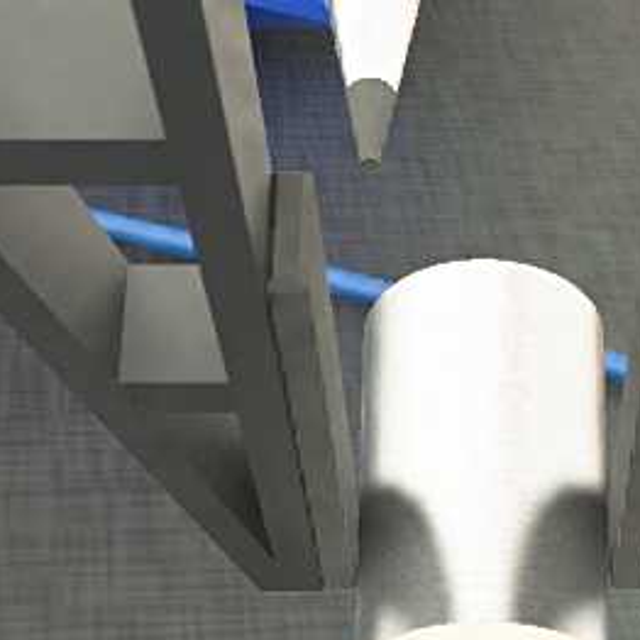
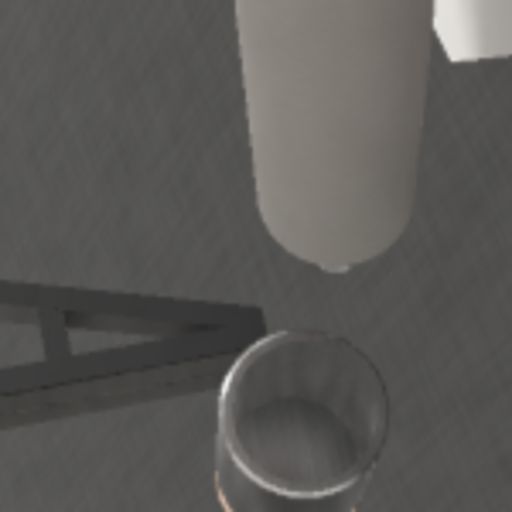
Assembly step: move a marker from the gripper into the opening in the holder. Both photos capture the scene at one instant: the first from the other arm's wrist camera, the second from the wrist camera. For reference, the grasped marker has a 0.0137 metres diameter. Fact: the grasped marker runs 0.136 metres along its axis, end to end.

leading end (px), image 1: (369, 163)
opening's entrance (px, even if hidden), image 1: (483, 335)
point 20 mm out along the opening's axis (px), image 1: (483, 121)
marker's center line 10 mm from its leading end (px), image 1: (371, 59)
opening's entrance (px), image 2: (305, 411)
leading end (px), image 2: (336, 270)
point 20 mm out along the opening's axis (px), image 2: (315, 366)
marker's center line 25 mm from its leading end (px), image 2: (336, 194)
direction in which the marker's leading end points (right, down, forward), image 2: [0.01, 0.31, 0.95]
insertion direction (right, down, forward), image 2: [-0.06, 0.32, 0.95]
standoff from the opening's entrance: 19.5 mm
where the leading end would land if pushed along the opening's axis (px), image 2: (324, 320)
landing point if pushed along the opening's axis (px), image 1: (364, 368)

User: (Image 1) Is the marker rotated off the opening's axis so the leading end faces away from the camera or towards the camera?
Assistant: away

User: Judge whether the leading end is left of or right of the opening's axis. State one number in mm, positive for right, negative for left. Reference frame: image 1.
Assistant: -9.0

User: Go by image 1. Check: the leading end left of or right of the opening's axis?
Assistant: left

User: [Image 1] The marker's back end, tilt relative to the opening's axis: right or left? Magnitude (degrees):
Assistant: 0°

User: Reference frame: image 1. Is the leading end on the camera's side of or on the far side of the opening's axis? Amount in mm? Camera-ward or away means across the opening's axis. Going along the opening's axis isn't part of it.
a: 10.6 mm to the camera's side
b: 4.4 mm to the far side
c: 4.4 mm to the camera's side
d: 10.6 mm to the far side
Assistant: b

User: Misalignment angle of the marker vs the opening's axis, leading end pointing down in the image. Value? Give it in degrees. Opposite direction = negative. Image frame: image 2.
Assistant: -1
